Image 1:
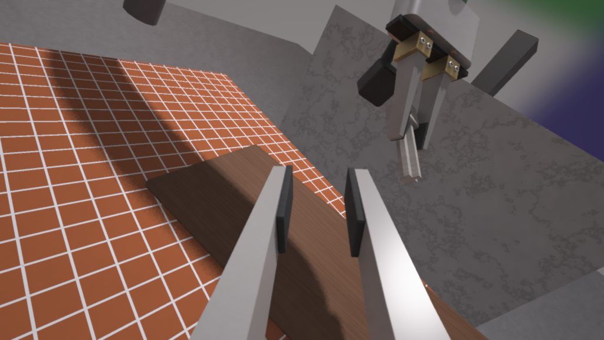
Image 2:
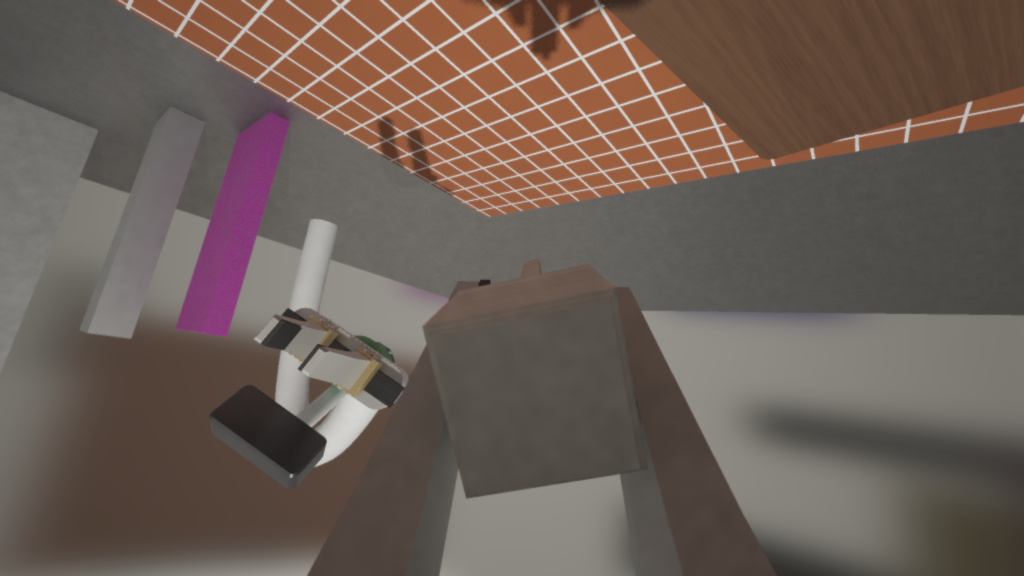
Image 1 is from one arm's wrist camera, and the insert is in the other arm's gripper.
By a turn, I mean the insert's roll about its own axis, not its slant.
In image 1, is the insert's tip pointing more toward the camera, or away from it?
Toward
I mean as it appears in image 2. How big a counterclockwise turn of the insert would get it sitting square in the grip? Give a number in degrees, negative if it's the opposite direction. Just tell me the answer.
-14
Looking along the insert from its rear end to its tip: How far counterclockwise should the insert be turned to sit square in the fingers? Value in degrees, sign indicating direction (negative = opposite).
-14
